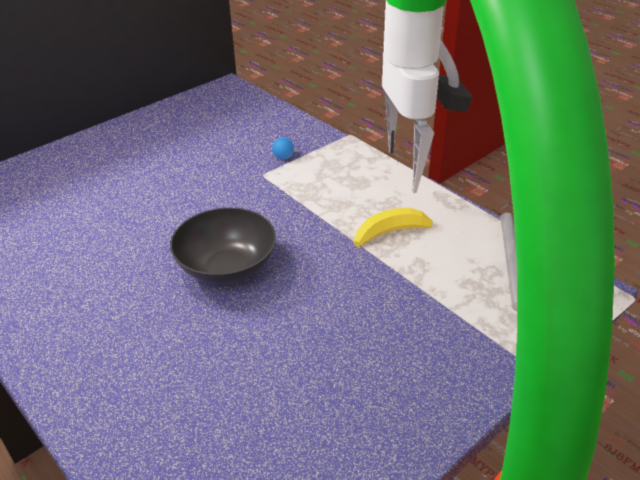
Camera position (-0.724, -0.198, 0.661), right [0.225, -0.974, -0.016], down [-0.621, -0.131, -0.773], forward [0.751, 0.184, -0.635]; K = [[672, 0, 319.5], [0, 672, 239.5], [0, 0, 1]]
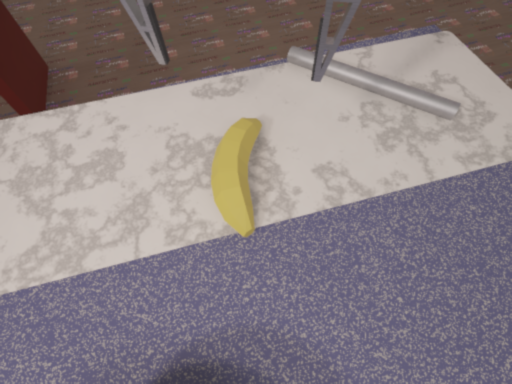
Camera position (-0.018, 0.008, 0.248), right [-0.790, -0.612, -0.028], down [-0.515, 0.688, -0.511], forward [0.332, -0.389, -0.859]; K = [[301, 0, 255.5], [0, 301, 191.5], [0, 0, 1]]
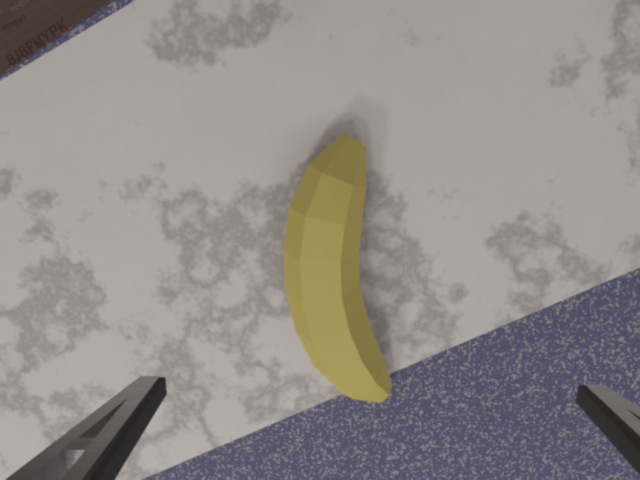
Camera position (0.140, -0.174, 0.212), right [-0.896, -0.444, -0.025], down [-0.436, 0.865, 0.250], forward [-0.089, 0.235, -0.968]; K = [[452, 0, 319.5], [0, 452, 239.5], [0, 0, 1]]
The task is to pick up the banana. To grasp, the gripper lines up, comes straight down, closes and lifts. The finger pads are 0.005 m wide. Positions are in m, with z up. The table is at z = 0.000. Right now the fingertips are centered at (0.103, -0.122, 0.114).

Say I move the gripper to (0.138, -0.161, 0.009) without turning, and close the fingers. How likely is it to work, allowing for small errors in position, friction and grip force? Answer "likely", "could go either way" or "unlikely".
could go either way

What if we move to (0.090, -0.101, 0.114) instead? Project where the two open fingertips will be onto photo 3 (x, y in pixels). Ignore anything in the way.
(182, 467) and (571, 476)

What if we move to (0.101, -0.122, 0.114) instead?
(172, 387) and (581, 395)

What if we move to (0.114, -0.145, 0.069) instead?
(208, 239) and (515, 242)
